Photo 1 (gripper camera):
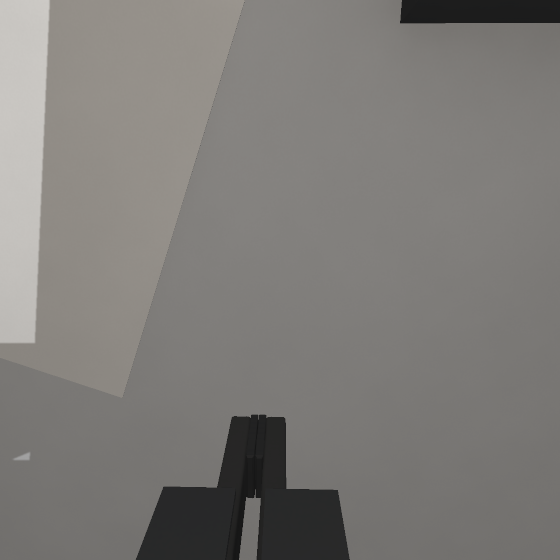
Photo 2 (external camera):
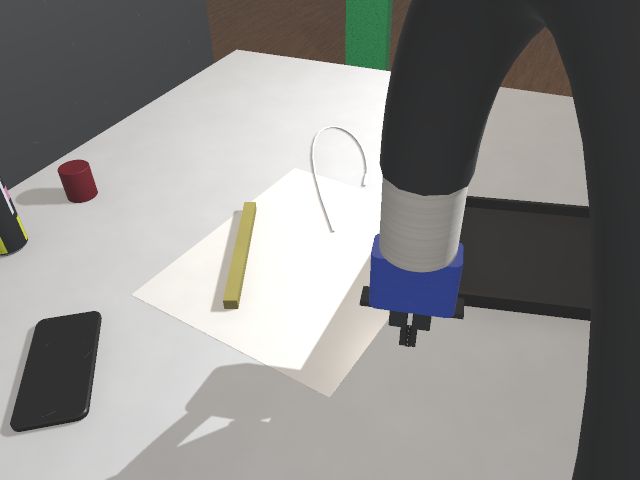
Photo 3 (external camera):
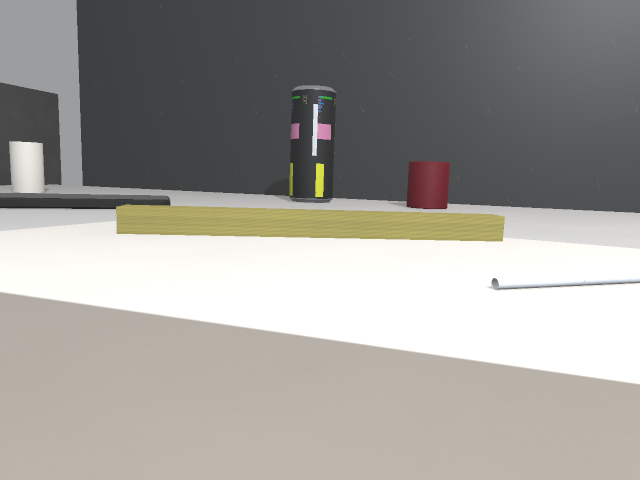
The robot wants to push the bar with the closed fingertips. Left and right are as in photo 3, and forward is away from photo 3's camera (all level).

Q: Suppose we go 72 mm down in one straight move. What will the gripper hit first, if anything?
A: The table
